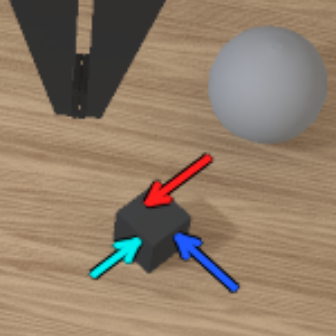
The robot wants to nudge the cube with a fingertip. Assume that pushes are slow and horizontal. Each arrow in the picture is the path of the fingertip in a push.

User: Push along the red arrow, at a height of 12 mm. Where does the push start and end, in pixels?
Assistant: From (207, 158) to (148, 202)

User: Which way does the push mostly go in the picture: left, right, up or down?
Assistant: left

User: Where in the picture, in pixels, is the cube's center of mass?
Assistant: (151, 228)

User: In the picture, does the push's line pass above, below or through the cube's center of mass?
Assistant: Above it

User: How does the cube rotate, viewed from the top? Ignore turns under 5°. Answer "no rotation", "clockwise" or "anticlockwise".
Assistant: anticlockwise
